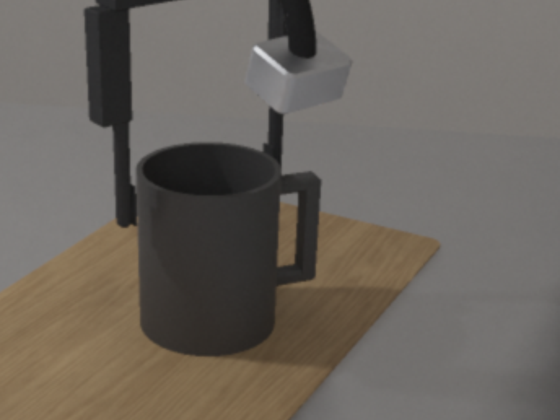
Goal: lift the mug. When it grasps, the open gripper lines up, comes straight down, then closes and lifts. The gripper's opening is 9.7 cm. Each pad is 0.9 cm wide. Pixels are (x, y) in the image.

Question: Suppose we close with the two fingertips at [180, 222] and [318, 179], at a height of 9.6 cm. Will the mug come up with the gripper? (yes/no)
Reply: no
